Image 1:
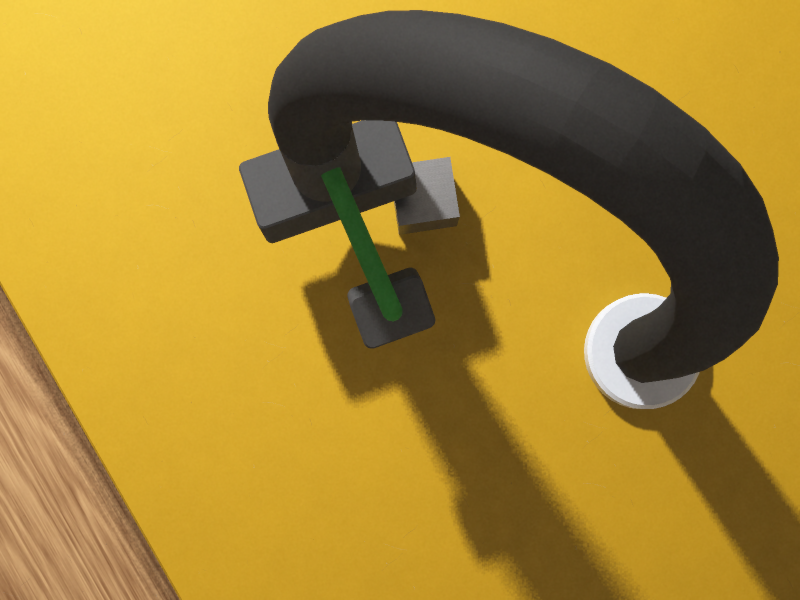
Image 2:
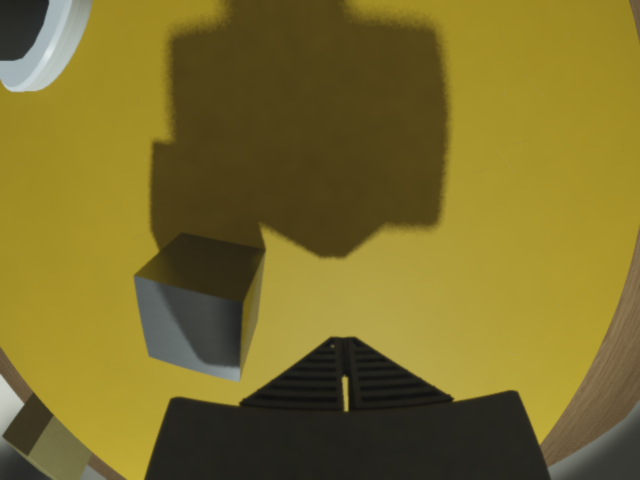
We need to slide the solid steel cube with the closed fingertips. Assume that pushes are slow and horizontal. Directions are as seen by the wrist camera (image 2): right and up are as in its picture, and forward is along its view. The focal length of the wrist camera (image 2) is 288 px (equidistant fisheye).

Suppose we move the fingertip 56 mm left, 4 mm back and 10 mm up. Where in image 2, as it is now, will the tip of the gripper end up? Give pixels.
(221, 318)

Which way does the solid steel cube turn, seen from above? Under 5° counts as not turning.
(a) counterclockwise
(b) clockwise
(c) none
c

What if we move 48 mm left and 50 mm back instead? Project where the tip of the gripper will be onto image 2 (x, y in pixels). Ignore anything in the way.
(199, 386)

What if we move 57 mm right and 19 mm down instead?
(451, 366)
